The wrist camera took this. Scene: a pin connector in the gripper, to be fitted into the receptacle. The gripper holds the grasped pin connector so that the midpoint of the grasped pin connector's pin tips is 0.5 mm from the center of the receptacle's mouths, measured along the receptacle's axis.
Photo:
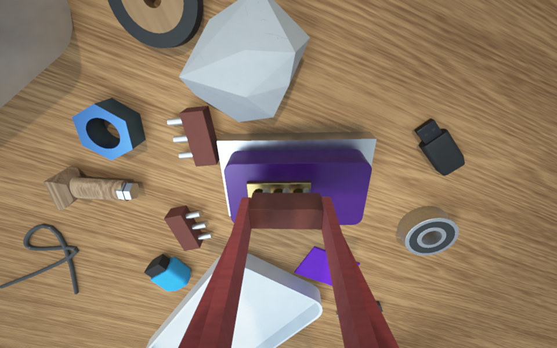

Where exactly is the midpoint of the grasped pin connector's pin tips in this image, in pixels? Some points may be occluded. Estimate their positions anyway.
(286, 190)
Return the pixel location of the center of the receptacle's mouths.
(278, 193)
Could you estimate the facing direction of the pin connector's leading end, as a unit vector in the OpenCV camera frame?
[0.04, -0.49, 0.87]
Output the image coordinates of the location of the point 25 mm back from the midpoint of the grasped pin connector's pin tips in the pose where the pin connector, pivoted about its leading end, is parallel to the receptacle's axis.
(287, 218)
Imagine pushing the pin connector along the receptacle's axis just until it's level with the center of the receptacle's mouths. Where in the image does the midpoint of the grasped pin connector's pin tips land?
(286, 190)
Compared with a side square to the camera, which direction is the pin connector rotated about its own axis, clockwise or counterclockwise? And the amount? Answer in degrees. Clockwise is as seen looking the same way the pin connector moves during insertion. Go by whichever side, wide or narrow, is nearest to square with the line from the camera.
counterclockwise, 2°
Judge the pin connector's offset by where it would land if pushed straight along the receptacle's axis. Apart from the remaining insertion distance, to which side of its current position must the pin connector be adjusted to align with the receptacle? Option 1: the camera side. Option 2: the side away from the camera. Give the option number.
2
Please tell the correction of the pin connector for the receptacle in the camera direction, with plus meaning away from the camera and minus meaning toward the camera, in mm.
+2.4 mm
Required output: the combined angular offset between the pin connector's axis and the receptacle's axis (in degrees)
1°
